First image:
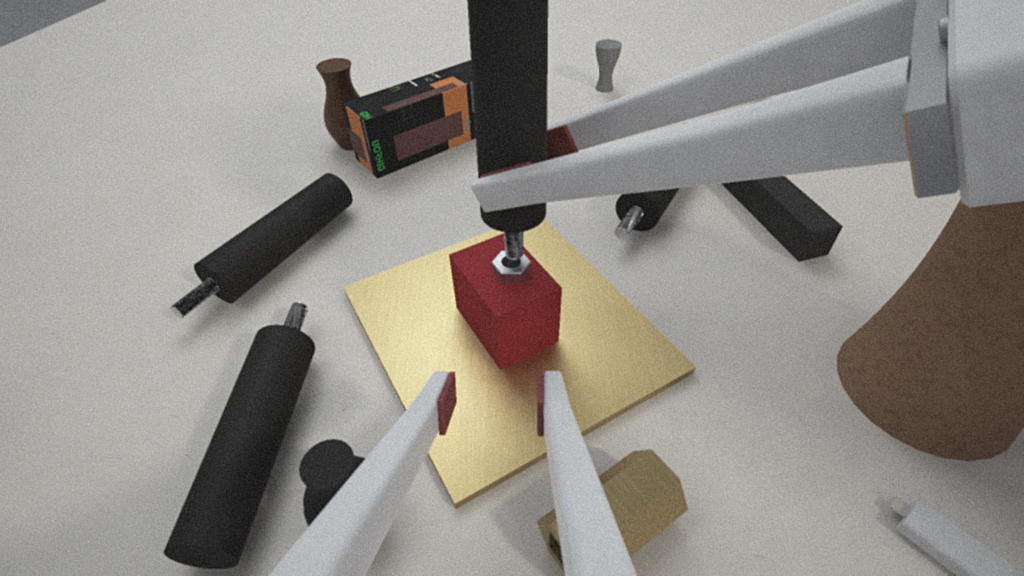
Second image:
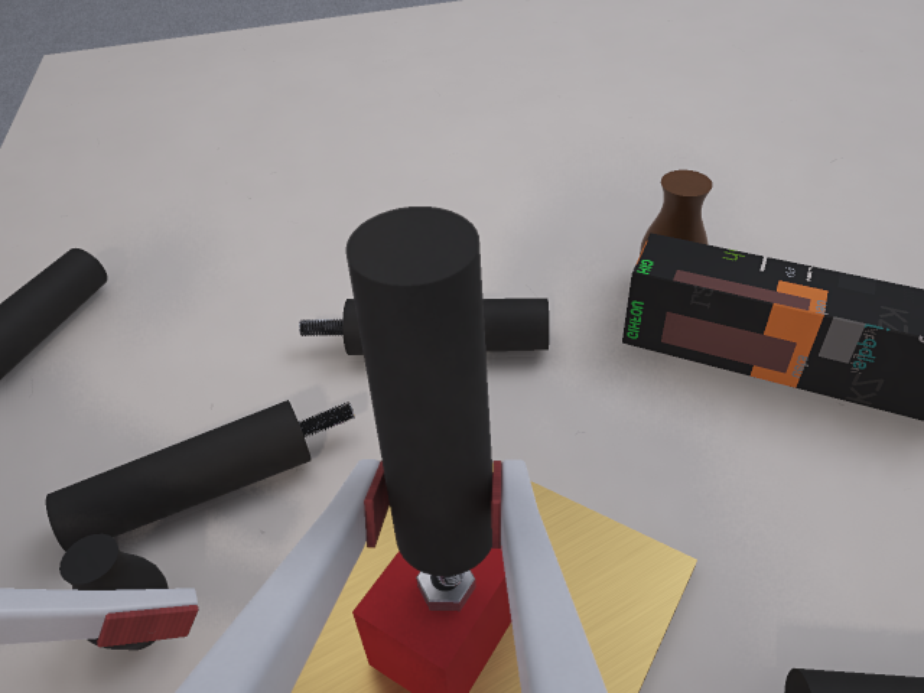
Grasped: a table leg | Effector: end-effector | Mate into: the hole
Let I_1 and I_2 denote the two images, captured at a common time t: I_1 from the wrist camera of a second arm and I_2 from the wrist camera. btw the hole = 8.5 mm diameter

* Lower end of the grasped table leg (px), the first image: (514, 254)
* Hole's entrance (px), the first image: (511, 261)
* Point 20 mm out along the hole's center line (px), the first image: (509, 224)
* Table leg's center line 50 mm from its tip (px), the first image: (511, 148)
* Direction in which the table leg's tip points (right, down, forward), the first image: [0.02, 0.70, 0.71]
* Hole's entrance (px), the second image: (445, 577)
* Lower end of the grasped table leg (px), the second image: (450, 574)
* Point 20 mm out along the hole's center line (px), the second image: (440, 538)
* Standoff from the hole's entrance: 3 mm
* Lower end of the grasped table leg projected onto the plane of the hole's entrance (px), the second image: (451, 579)
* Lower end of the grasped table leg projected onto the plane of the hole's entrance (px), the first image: (514, 259)

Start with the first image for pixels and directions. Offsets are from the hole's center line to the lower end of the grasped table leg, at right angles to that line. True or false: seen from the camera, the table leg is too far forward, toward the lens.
False

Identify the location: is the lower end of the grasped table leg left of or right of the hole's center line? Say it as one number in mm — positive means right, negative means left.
1

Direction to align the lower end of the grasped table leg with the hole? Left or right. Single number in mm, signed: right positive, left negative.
-1

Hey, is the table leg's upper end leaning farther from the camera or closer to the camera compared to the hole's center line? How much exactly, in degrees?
0°
